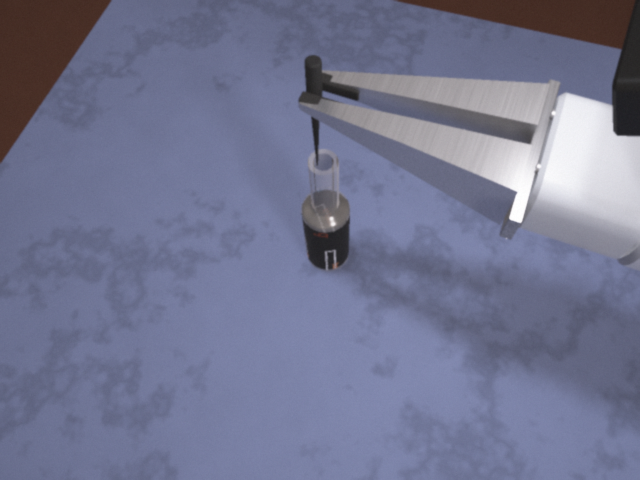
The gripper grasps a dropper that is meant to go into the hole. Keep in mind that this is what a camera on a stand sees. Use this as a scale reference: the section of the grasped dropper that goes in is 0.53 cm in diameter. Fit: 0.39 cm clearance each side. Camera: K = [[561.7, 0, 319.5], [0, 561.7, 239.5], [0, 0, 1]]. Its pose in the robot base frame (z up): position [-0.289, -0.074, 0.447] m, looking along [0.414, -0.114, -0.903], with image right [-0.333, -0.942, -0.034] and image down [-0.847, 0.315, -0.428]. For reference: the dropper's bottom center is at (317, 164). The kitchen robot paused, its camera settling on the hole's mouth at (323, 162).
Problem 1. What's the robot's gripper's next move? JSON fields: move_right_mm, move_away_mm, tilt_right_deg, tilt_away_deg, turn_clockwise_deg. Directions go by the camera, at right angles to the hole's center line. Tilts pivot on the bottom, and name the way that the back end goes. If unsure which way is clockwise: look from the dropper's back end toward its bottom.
{"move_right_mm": 3.9, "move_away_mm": 1.9, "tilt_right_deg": -1, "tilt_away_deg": -2, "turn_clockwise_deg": 0}
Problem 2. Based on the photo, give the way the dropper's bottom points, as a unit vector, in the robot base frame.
[-0.03, 0.02, -1.00]
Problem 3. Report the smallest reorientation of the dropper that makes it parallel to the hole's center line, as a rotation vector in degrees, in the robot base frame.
[-1, -1, 0]
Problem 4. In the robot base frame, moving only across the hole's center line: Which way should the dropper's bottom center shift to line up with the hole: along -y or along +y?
-y
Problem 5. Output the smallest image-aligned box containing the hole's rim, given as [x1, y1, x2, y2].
[312, 153, 333, 170]
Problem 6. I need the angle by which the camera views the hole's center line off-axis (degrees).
33
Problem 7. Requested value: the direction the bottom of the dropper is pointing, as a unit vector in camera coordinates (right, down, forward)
[0.02, 0.46, 0.89]
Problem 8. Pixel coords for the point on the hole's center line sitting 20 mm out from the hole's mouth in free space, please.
(322, 143)
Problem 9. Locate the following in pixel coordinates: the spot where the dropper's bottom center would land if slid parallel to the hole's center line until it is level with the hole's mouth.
(317, 164)
